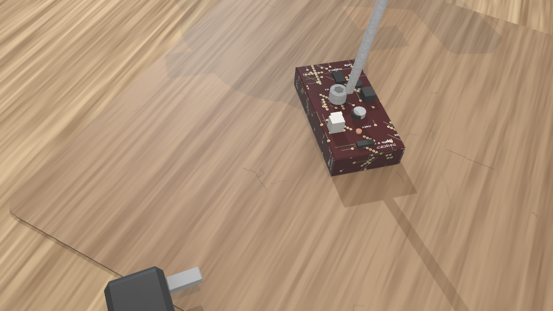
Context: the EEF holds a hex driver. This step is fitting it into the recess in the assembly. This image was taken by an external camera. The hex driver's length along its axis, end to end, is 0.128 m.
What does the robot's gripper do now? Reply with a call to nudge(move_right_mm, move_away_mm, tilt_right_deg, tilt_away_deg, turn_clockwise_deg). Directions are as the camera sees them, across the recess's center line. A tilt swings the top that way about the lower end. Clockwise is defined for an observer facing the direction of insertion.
nudge(-5.7, 3.5, -6, -3, 0)

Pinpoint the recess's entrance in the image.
(338, 89)

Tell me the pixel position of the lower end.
(348, 91)

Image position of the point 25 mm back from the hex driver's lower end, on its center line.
(361, 56)

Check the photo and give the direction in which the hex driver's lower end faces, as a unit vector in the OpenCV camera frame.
[-0.16, 0.63, 0.76]

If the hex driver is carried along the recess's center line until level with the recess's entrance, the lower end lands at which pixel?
(347, 95)

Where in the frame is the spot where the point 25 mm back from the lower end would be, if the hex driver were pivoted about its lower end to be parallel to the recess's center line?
(356, 56)

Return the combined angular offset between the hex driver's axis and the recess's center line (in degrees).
7
